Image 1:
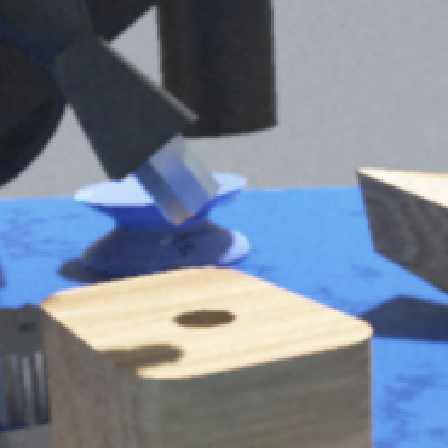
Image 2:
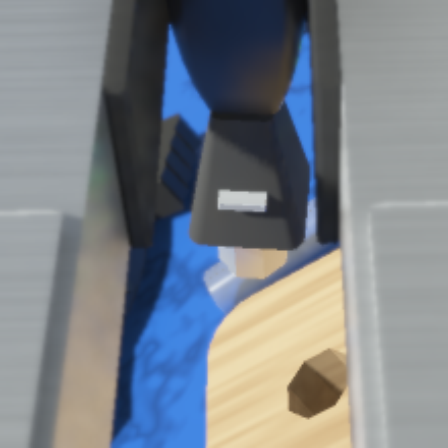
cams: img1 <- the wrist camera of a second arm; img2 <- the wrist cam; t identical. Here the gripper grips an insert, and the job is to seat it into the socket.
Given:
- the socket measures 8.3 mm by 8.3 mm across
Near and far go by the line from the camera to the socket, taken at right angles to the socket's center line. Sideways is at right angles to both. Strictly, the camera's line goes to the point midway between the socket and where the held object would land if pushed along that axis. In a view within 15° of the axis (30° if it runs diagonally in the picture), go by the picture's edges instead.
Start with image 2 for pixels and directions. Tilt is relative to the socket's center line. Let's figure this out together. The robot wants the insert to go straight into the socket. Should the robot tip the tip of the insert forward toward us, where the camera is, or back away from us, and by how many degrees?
Forward toward us, 28 degrees.

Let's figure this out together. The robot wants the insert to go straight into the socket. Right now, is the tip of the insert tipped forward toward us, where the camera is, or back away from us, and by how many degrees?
Back away from us, 28 degrees.

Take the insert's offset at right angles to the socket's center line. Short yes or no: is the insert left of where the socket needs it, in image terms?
No

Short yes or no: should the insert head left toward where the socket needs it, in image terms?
Yes

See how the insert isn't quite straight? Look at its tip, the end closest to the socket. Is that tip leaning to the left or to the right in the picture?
Left

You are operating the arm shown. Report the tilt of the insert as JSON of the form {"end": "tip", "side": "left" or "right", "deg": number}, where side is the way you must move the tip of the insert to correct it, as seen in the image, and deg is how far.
{"end": "tip", "side": "right", "deg": 21}

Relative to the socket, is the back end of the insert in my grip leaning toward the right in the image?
Yes

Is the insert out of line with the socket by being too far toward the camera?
No

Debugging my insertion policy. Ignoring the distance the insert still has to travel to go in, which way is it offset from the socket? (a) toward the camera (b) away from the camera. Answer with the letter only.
b
